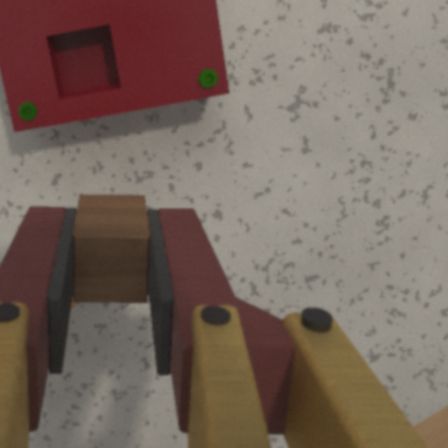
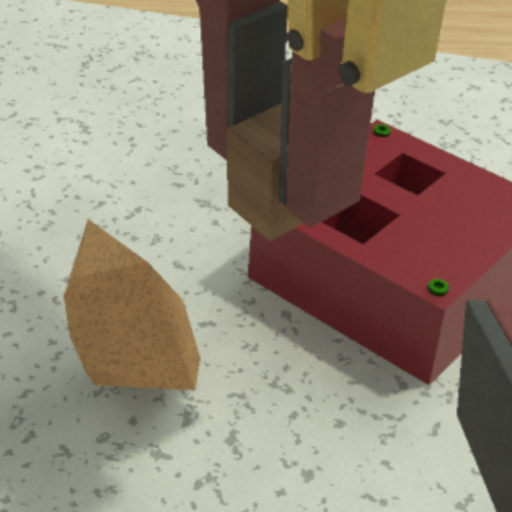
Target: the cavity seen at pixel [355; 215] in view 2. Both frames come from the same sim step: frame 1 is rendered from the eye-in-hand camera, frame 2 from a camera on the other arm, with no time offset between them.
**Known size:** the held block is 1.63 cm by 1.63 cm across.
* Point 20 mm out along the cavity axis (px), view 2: (363, 156)
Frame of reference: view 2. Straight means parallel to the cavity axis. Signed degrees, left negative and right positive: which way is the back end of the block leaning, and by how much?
-2°
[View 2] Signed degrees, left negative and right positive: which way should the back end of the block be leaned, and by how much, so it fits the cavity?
+2°
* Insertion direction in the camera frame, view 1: [0.02, -0.21, 0.98]
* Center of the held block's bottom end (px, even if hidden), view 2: (274, 210)
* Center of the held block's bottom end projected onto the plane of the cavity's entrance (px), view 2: (268, 286)
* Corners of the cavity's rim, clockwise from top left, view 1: (45, 36), (109, 23), (121, 88), (59, 99)
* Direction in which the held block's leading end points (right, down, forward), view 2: [0.01, 0.78, 0.63]
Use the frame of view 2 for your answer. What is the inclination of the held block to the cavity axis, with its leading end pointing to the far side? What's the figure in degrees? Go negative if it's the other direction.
4
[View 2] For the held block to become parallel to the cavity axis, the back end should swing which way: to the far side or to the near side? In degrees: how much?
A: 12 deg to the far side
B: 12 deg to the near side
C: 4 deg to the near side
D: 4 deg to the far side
D
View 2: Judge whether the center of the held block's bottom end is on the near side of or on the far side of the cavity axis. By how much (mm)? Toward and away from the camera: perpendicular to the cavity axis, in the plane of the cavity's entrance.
33.9 mm to the near side
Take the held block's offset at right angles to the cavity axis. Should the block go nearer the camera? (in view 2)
No
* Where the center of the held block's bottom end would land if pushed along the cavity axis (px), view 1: (113, 195)
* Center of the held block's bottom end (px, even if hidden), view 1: (111, 223)
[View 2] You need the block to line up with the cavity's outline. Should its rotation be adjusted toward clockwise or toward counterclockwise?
It should be adjusted toward counterclockwise.
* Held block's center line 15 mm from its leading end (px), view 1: (111, 251)
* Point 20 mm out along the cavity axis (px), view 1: (78, 68)
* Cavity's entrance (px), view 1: (84, 62)
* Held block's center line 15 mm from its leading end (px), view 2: (276, 162)
